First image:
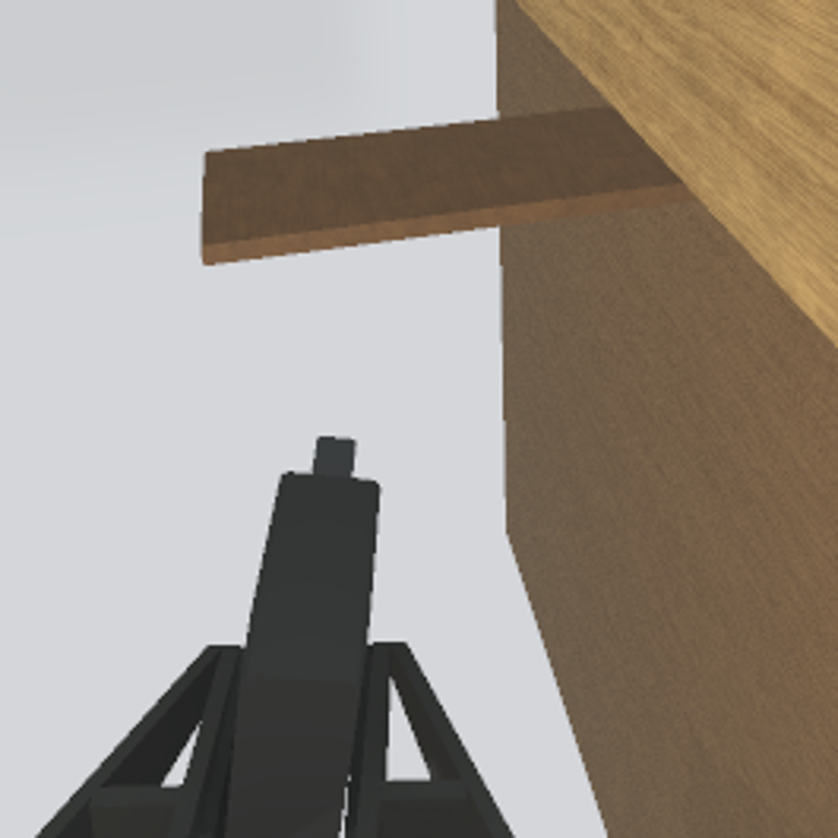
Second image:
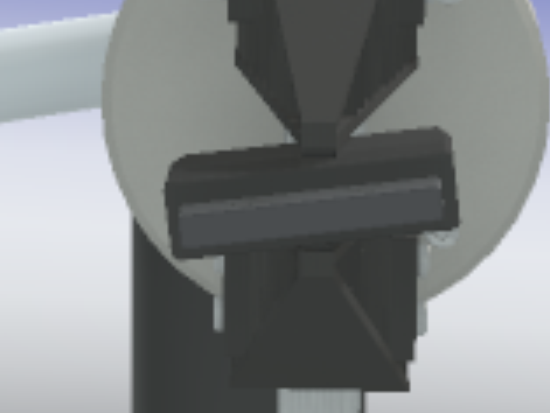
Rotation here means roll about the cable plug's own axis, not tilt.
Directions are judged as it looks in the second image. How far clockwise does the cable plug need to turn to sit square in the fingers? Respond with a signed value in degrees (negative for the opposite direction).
8
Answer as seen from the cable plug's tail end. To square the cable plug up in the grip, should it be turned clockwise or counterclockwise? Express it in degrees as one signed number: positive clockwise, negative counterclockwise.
-8
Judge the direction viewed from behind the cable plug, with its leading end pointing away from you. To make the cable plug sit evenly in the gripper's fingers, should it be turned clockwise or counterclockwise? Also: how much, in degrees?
Counterclockwise, 8°
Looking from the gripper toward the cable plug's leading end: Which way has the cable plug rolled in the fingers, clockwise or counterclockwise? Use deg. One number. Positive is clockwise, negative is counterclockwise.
8
